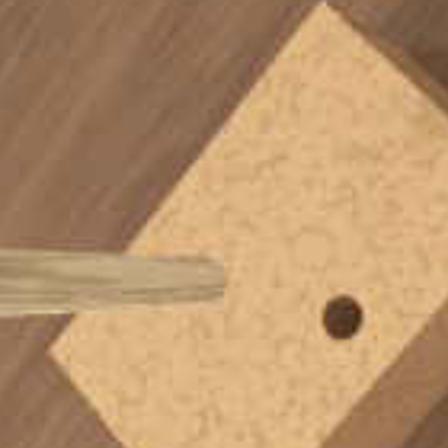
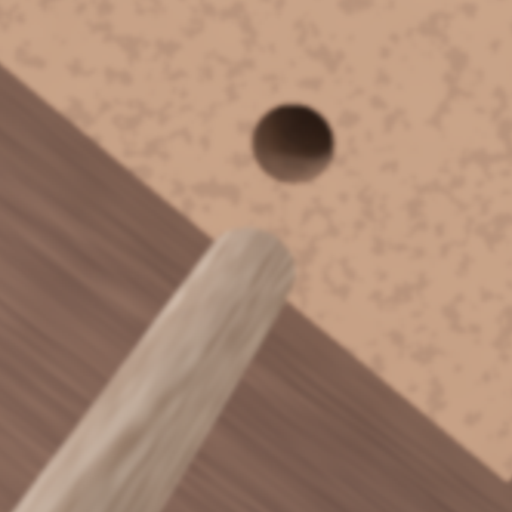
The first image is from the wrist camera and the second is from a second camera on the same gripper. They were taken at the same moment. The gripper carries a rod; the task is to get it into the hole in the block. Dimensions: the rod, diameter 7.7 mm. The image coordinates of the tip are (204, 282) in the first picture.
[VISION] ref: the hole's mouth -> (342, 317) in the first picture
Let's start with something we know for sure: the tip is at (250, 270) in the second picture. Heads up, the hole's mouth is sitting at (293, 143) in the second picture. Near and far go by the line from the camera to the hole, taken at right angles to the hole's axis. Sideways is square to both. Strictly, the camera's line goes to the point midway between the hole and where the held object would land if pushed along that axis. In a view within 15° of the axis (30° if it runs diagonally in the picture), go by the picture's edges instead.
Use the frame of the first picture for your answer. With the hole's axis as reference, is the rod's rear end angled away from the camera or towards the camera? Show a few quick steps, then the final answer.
If it were straight, the rod would be seen about 36° from end-on
It's seen about 31° from end-on
Its rear end leans 36 - 31 = 5° towards the camera, so its tip points away from the camera
Answer: Towards
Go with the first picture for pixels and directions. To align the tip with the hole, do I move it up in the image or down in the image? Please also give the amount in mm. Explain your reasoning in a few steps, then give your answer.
Tip at (204, 282), hole at (342, 317)
Gap along the axis ≈ 44.9 mm
Pushed straight in, it lands at (344, 303)
Its miss has a component of 15.0 px up in the image
Scale that way ≈ 5.19 px/mm
Offset = 15.0 / 5.19 = 2.9 mm
Answer: 2.9 mm down
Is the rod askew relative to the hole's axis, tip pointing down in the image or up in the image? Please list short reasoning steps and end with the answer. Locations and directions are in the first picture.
Tip at (204, 282)
30 mm back along its center line: (82, 282)
If it were straight, that would be at (66, 262)
The difference has a component of 18.0 px down in the image
At about 7.7 px/mm, that's 18.0 / 7.7 = 2.3 mm
Its rear end leans asin(2.3 / 30) = 4° that way, so its tip points up in the image
Answer: Up
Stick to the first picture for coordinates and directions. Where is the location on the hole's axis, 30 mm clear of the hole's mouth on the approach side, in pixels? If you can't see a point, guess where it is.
(255, 307)
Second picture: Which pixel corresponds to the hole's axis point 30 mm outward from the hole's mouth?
(246, 218)
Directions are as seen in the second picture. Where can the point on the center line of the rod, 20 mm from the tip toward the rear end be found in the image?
(183, 371)
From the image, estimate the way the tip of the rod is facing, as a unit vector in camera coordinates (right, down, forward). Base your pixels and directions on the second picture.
[0.04, -0.24, 0.97]
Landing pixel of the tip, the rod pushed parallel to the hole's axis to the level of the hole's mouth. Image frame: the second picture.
(320, 147)
